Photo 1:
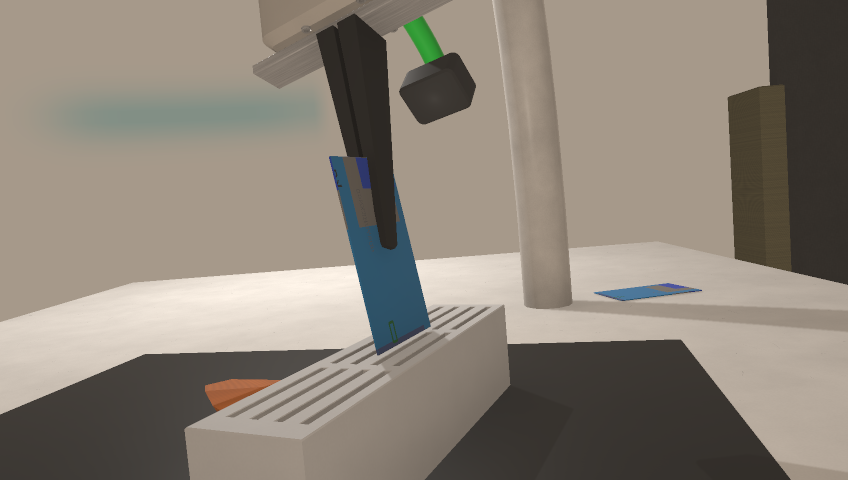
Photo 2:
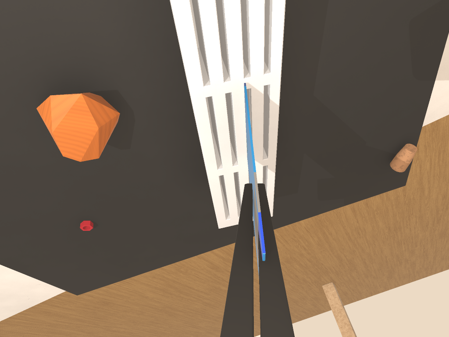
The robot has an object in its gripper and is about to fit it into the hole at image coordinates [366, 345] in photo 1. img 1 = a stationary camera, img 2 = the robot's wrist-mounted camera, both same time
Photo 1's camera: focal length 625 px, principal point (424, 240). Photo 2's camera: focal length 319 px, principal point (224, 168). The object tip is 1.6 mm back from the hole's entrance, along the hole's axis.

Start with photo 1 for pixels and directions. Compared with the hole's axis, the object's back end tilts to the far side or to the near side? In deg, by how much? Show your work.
If it were straight, the object would be seen about 77° from end-on
It's seen about 82° from end-on
Its back end leans 82 - 77 = 5° to the far side, so its tip points to the near side
Final answer: 5° to the far side

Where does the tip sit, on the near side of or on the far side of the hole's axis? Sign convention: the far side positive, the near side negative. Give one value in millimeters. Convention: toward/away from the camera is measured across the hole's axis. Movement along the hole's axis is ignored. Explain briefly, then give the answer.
Photo 1: tip at (406, 339), hole at (366, 345)
Photo 2: tip at (246, 124), hole at (215, 137)
Let g be the gap along the axis, d the offset away from photo 1's camera, and s the offset to the right in photo 1
s ≈ 18.5 mm
In photo 1 it looks 0.8 mm out along the axis: 0.97 g + 0.23 d - 0.01 s = 0.8
In photo 2 it looks -2.5 mm out along the axis: 0.71 g - 0.64 d - 0.29 s = -2.5
Solving: g = 1.6 mm, d = -2.7 mm
Final answer: -2.7

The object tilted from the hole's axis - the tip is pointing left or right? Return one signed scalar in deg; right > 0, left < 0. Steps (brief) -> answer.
Tip at (406, 339)
50 mm back along its center line: (380, 233)
If it were straight, that would be at (397, 231)
The difference has a component of 16.7 px left
At about 2.2 px/mm, that's 16.7 / 2.2 = 7.6 mm
Its back end leans asin(7.6 / 50) = 9° that way, so its tip points right
Final answer: 9
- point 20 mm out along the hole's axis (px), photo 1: (362, 303)
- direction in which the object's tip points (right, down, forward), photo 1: [0.24, 0.97, 0.00]
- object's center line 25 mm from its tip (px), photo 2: (250, 159)
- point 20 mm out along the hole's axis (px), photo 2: (222, 164)
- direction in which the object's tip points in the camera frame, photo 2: [-0.03, -0.77, 0.63]
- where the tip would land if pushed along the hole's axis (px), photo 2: (245, 122)
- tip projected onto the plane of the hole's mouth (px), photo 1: (406, 343)
